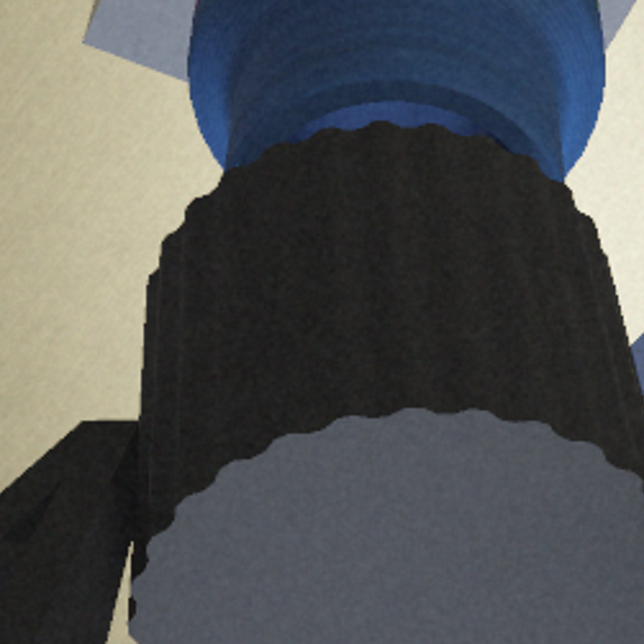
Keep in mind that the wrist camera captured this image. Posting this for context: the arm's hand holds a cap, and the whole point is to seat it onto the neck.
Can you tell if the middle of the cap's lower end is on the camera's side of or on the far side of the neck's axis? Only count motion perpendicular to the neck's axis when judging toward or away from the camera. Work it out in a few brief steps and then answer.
Leading end at (380,309), neck at (393,220)
Gap along the axis ≈ 12.0 mm
Pushed straight on, it lands at (383,211)
Its miss has a component of 8.1 px towards the camera
Scale that way ≈ 9.82 px/mm
Offset = 8.1 / 9.82 = 0.8 mm
Answer: Camera's side
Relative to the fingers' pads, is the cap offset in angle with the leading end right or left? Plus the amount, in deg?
Left, 5 degrees
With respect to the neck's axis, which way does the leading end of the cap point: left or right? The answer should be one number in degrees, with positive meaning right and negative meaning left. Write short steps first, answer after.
Leading end at (380,309)
20 mm back along its center line: (400,511)
If it were straight, that would be at (374,507)
The difference has a component of 26.1 px right
At about 14.96 px/mm, that's 26.1 / 14.96 = 1.7 mm
Its rear end leans asin(1.7 / 20) = 5° that way, so its leading end points left
Answer: -5
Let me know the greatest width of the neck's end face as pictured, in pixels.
335 px
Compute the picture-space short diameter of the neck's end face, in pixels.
266 px
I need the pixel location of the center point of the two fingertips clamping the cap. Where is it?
(400,459)
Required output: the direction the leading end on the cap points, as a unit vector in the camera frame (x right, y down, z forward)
[-0.09, -0.52, 0.85]
